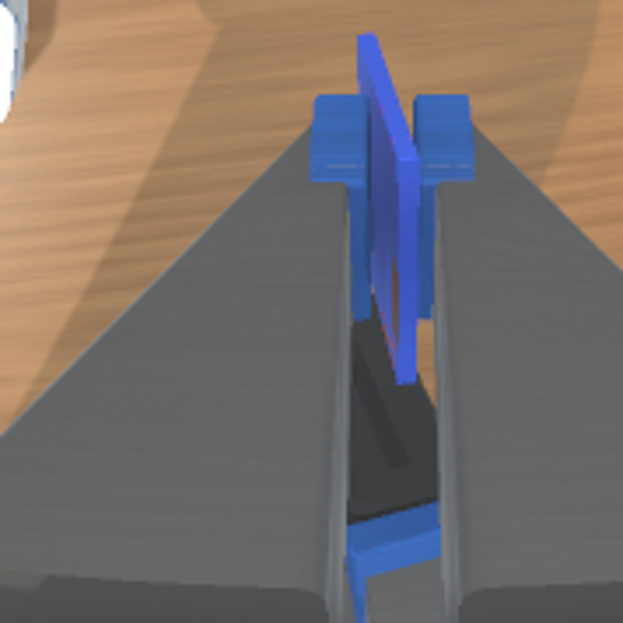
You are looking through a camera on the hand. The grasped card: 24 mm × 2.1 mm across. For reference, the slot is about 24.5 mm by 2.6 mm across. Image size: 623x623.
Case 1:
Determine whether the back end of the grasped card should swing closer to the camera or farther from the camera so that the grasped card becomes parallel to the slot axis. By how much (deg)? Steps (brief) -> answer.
If it were straight, the grasped card would be seen about 45° from end-on
It's seen about 45° from end-on
Its back end leans 45 - 45 = 0°
Final answer: 0°
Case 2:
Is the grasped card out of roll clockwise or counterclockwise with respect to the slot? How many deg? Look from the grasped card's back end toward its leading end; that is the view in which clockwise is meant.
clockwise, 7°
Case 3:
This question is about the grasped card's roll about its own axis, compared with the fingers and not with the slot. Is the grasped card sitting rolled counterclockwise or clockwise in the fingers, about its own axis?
counterclockwise
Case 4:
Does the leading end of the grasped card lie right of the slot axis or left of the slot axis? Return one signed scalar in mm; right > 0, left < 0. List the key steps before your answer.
Leading end at (387, 312), slot at (370, 397)
Gap along the axis ≈ 15.5 mm
Pushed straight in, it lands at (389, 395)
Its miss has a component of 19.1 px right
Scale that way ≈ 7.74 px/mm
Offset = 19.1 / 7.74 = 2.5 mm
Final answer: 2.5
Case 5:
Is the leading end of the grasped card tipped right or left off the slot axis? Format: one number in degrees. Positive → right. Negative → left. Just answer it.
-1
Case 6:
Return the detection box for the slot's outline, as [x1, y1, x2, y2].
[334, 331, 410, 470]
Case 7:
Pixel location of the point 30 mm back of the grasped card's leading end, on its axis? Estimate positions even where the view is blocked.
(385, 106)
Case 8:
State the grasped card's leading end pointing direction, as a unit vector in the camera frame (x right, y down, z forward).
[0.01, 0.86, 0.51]
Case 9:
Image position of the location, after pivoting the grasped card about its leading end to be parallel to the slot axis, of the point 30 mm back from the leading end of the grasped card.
(382, 108)
